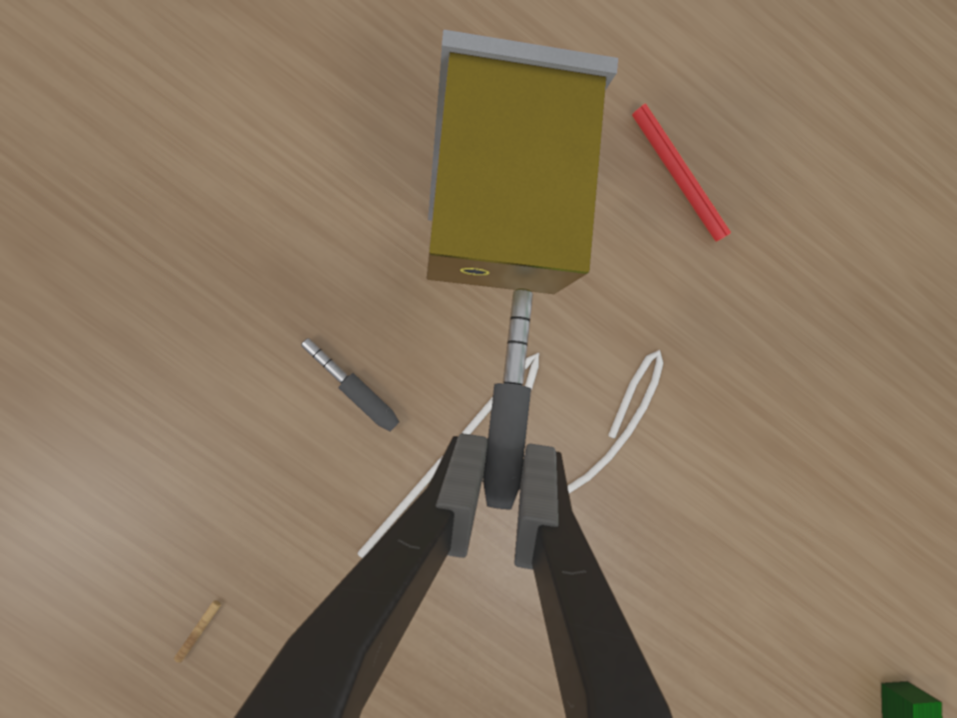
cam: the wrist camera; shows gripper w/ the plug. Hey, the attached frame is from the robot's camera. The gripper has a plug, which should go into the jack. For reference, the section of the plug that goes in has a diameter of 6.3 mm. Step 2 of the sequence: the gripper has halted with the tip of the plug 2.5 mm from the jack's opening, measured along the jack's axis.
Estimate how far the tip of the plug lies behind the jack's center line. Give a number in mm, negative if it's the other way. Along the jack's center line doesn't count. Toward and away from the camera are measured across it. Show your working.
Tip at [523, 290], jack at [474, 271]
Gap along the axis ≈ 2.5 mm
Pushed straight in, it lands at [524, 282]
Its miss has a component of 6.1 px away from the viewer
Scale that way ≈ 0.65 px/mm
Offset = 6.1 / 0.65 = 9.4 mm
Answer: 9.4

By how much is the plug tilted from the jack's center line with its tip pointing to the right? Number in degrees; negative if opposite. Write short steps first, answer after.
Tip at [523, 290]
50 mm back along its center line: [505, 452]
If it were straight, that would be at [508, 452]
The difference has a component of 3.8 px to the left
At about 3.32 px/mm, that's 3.8 / 3.32 = 1.1 mm
Its tail end leans asin(1.1 / 50) = 1° that way, so its tip points to the right
Answer: 1

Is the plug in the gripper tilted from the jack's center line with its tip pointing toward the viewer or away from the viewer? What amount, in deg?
Away, 6 degrees
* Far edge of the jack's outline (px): [475, 273]
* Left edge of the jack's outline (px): [463, 270]
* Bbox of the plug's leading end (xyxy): [516, 288, 530, 292]
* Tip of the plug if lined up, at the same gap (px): [473, 280]
